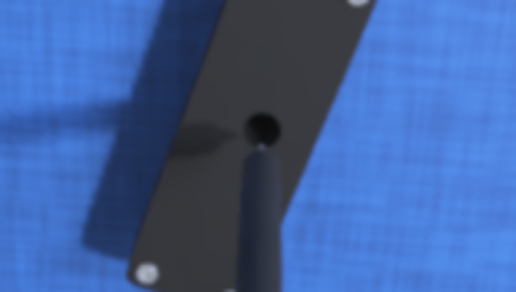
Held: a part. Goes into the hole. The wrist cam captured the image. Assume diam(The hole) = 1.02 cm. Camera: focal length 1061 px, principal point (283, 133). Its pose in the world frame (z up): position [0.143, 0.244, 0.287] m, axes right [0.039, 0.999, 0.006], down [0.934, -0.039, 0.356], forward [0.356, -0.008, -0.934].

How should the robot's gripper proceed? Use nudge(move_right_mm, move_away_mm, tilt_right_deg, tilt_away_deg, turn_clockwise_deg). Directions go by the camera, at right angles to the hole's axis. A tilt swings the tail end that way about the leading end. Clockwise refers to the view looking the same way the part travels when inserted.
nudge(-0.1, -0.2, 0, 0, 0)
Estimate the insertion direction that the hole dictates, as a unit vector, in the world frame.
[0.00, 0.00, -1.00]
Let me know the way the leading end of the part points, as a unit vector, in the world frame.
[0.00, -0.01, -1.00]
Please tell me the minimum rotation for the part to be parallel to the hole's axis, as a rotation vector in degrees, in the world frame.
[0, 0, 0]
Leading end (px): (261, 146)
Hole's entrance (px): (261, 130)
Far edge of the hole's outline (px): (261, 148)
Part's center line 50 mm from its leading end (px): (260, 234)
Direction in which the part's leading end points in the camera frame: [-0.01, -0.36, 0.93]
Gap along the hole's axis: 10.8 mm
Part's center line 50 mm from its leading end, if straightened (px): (258, 235)
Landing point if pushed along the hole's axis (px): (262, 131)
